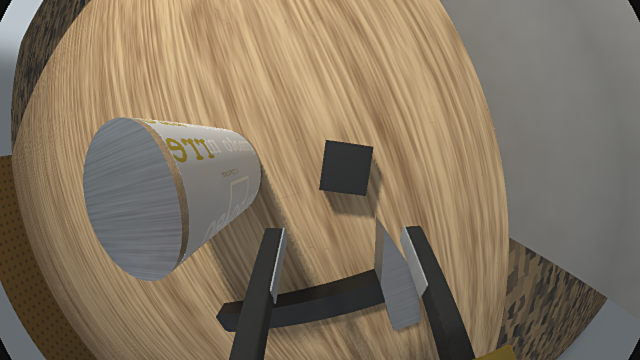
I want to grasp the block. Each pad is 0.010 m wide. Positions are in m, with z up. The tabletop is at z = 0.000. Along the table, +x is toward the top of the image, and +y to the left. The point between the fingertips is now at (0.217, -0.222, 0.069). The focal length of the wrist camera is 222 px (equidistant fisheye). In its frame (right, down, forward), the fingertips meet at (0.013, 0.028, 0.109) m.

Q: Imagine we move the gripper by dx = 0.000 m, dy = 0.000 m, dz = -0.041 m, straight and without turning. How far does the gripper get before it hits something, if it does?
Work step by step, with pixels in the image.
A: Path of the gripper's tip: (344, 235) to (339, 211)
Height above the table: 0.069 m to 0.029 m
Nothing is in the way.
Answer: All the way
